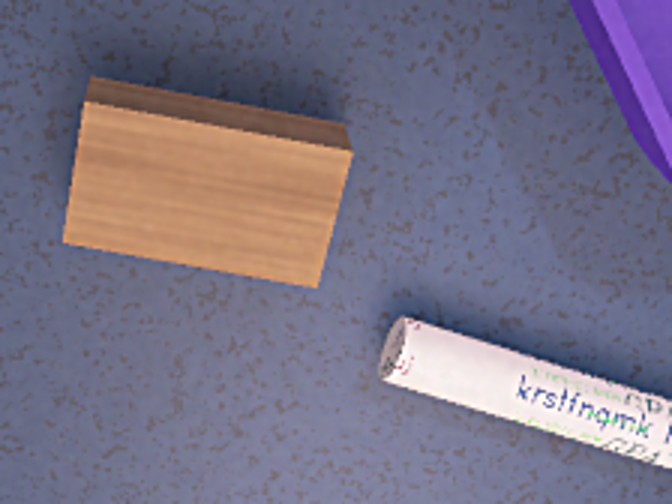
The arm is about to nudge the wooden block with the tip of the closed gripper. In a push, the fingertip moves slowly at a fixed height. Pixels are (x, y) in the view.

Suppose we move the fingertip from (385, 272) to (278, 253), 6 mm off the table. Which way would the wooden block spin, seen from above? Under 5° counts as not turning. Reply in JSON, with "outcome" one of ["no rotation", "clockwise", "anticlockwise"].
{"outcome": "clockwise"}
